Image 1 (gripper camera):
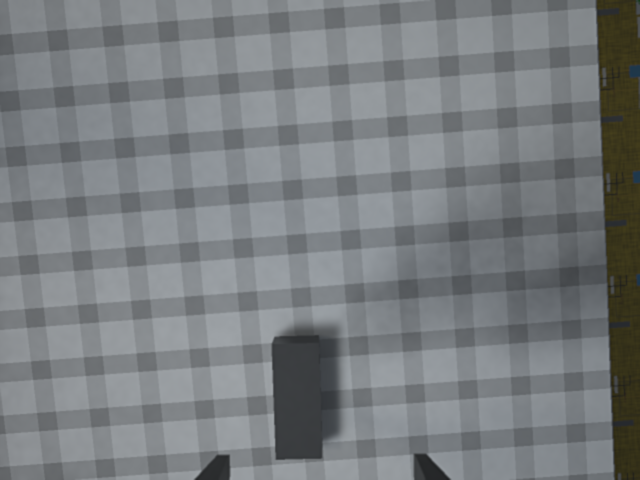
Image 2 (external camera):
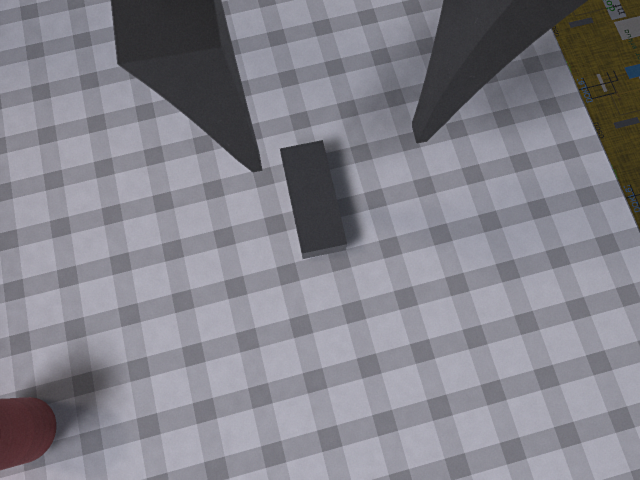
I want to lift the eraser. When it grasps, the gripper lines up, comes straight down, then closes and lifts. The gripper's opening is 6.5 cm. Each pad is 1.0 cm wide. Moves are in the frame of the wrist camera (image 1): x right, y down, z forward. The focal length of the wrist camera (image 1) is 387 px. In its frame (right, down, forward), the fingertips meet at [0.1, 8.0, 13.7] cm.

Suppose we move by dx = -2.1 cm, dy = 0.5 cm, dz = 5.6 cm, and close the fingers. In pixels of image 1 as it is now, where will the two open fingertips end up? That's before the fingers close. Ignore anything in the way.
[213, 410] and [343, 409]

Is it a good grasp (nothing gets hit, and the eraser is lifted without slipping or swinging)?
Yes.
